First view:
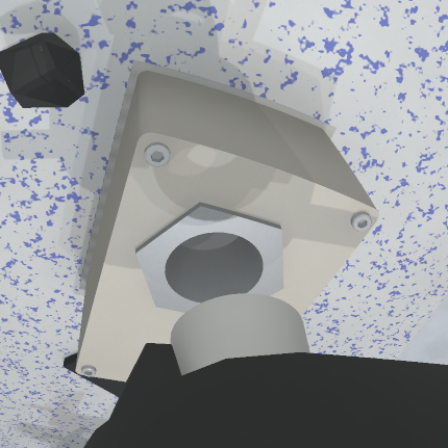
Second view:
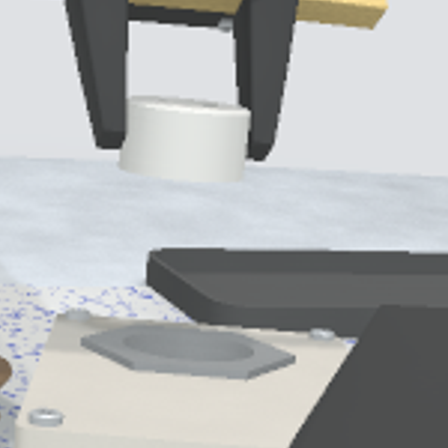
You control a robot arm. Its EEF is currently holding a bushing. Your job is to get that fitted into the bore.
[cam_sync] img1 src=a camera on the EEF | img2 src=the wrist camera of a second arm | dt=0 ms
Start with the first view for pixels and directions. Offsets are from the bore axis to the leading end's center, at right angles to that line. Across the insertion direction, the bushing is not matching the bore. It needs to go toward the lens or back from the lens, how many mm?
Back from the lens, 17.0 mm.

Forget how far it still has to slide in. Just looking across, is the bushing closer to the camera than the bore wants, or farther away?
closer

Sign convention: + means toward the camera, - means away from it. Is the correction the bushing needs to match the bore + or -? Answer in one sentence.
The correction is -.

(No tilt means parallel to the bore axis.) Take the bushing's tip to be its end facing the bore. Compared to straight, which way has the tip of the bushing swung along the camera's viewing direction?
Toward the camera

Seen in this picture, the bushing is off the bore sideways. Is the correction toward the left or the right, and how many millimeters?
Toward the left, 3.5 mm

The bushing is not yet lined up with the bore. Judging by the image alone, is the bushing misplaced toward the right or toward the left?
Toward the right

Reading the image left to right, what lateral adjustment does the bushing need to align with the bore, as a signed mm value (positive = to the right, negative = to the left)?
-3.5 mm
